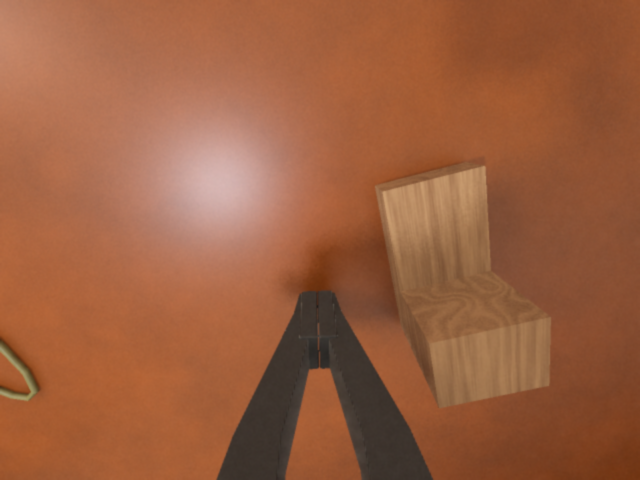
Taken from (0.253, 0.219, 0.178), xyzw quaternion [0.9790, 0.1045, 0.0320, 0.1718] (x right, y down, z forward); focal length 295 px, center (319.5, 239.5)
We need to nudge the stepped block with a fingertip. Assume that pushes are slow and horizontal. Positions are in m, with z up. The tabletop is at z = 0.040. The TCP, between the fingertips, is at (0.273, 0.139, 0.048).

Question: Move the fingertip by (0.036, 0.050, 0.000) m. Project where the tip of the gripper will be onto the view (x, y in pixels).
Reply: (415, 226)

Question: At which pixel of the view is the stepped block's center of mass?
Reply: (450, 292)

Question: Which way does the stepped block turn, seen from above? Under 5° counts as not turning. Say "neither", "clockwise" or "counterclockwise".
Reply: clockwise

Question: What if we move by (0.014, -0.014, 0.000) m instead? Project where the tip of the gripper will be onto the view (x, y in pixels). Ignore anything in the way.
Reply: (338, 332)
